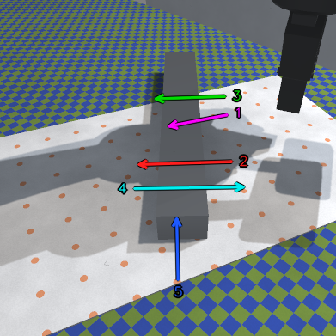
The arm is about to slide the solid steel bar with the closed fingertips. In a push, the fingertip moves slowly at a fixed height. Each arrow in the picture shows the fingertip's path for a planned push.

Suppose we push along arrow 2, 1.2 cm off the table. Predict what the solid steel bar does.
It slides, and turns clockwise by about 25° (seen from above).
